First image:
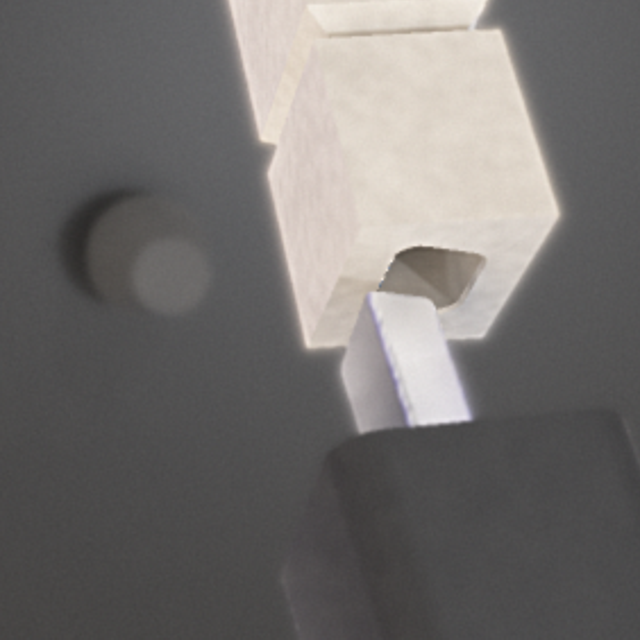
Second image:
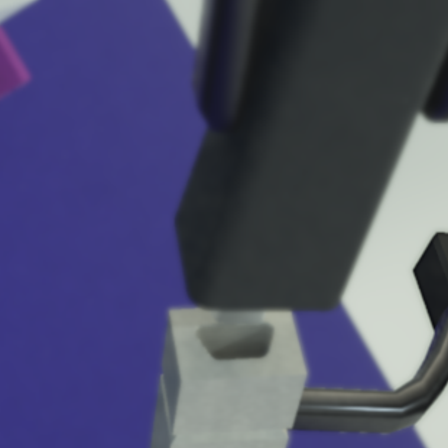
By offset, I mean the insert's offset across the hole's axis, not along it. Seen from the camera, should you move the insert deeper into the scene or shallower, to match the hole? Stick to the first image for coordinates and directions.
Deeper
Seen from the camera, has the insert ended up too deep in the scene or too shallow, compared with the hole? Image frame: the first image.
Too shallow
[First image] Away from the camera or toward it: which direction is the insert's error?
Toward the camera.
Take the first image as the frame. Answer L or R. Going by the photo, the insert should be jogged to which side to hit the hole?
R
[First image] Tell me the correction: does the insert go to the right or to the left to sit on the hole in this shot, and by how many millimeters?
To the right, 2 millimeters
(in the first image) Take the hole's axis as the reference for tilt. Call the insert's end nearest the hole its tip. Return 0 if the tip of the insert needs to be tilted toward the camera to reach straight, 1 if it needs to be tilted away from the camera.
0
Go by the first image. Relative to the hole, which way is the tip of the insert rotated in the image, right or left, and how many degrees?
Left, 4 degrees
